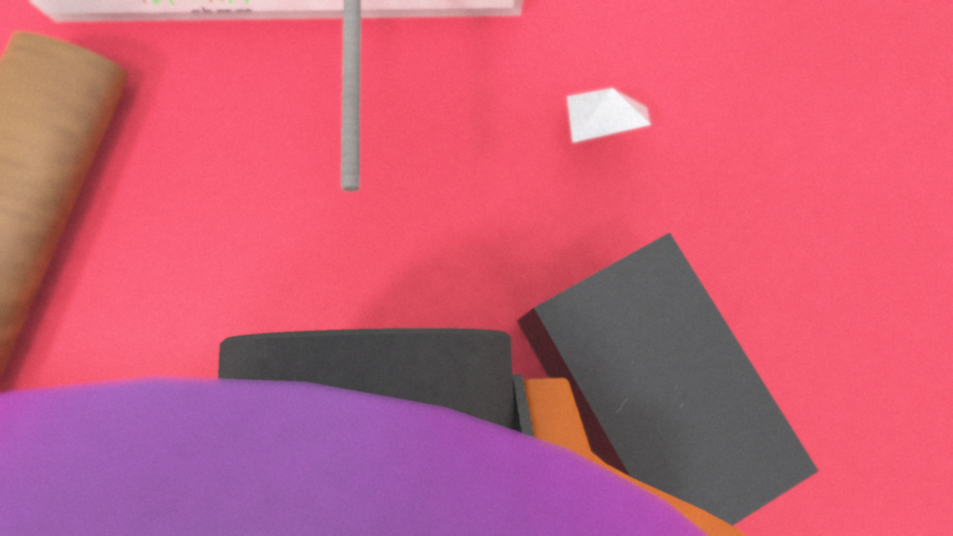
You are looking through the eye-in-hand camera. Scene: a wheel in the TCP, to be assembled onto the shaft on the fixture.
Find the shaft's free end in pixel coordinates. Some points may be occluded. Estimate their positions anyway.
(350,189)

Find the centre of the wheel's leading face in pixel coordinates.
(372,336)

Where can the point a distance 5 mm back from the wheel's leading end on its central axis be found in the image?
(372,367)

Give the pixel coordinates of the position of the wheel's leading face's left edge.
(223,339)

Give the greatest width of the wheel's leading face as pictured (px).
291 px

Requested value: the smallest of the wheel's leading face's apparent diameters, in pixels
14 px

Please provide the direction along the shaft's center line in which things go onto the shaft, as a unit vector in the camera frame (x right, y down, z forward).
[-0.03, -0.98, 0.17]

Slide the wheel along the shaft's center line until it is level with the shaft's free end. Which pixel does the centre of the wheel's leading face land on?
(373,190)

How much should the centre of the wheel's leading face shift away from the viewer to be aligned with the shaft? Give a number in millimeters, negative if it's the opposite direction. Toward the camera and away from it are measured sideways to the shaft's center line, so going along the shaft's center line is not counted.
0

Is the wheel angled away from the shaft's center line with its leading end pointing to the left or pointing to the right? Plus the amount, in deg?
0°
